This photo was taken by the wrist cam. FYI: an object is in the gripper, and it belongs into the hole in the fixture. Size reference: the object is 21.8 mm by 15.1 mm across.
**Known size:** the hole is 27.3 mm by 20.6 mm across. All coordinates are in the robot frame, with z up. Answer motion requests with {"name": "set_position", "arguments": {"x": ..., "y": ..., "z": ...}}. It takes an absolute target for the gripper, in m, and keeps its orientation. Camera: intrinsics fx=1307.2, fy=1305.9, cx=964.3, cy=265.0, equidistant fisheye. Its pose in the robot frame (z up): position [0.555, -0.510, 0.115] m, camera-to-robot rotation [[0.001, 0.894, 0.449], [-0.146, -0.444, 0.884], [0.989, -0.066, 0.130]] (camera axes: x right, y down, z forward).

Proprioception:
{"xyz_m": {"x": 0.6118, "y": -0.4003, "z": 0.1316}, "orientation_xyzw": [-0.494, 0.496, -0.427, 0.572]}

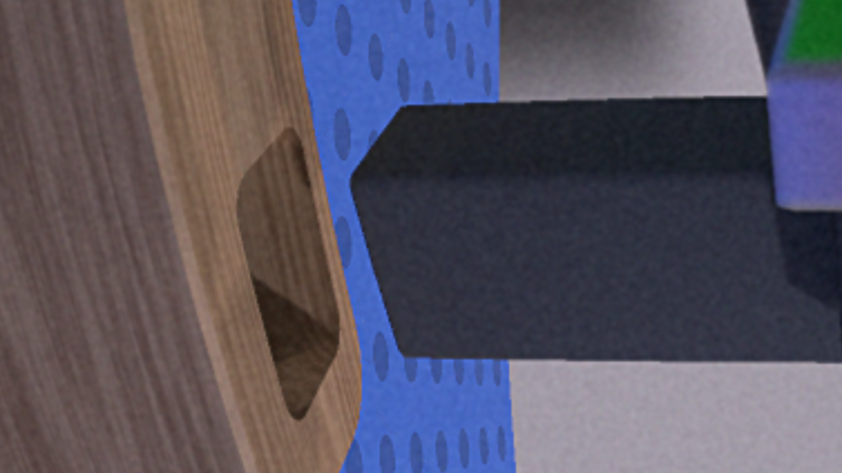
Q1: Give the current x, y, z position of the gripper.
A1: {"x": 0.6118, "y": -0.4003, "z": 0.1316}

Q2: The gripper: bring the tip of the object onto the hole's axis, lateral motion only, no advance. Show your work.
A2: Now at {"x": 0.6118, "y": -0.4003, "z": 0.1316}
Move by {"x": 0.0041, "y": 0.0011, "z": 0.0000}
x: 0.6118 + 0.0041 = 0.6159
y: -0.4003 + 0.0011 = -0.3992
z: 0.1316 + 0.0000 = 0.1316
Final answer: {"name": "set_position", "arguments": {"x": 0.6159, "y": -0.3992, "z": 0.1316}}

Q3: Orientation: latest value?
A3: [-0.494, 0.496, -0.427, 0.572]
